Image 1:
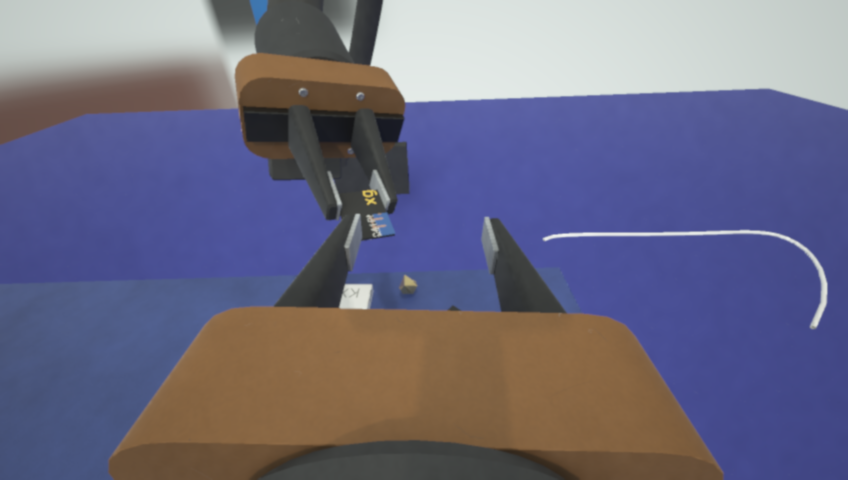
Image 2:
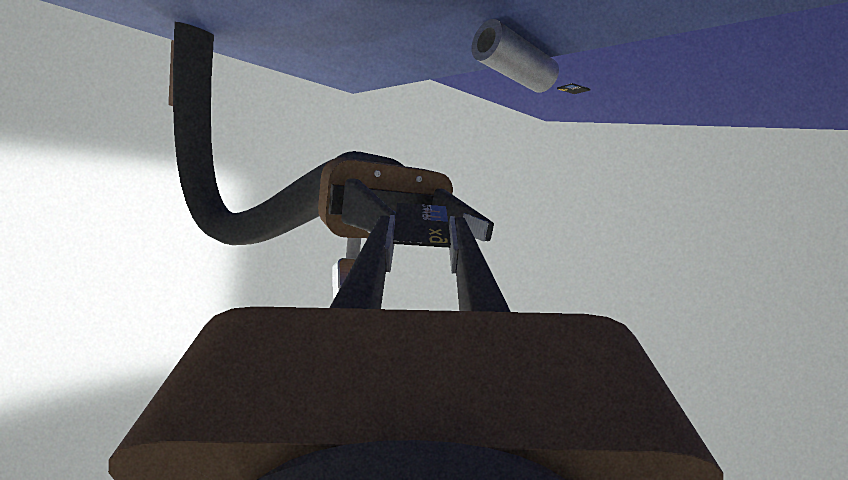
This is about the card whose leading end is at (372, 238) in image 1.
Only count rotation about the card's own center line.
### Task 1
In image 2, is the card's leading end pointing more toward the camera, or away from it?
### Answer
Away
